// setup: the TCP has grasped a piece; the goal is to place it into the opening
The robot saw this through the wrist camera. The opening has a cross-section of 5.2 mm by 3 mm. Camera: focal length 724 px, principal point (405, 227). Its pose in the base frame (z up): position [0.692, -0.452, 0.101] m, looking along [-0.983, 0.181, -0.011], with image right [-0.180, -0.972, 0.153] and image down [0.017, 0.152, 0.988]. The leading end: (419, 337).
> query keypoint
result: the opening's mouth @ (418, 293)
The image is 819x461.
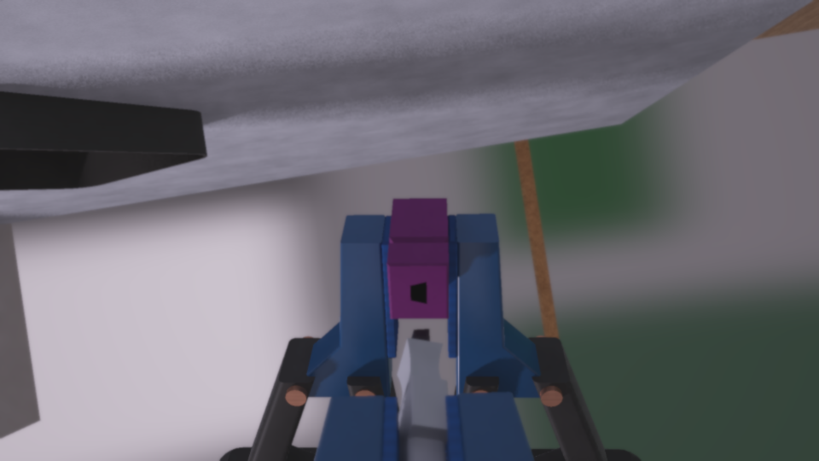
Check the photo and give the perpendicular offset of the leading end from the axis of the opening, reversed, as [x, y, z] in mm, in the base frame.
[0.7, 0.0, -1.0]
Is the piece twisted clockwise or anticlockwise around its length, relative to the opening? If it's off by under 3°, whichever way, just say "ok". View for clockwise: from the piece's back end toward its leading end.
clockwise
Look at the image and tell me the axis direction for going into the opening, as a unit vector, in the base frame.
[-0.83, 0.03, -0.56]
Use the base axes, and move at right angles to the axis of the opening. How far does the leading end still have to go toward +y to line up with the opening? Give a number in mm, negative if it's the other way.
0.0
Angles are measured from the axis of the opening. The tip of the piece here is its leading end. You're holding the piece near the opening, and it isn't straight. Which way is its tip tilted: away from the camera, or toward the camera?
away
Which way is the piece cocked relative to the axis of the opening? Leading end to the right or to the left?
left
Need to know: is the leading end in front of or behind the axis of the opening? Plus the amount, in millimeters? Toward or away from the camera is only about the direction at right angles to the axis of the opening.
1.2 mm behind
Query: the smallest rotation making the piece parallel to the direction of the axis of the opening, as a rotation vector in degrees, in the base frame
[-1, -2, 2]
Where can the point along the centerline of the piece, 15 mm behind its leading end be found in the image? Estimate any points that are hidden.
(420, 401)
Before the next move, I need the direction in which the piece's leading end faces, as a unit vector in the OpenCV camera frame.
[0.00, -0.53, 0.84]
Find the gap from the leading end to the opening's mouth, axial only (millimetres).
10.3
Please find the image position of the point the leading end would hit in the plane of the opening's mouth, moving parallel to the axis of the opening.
(420, 298)
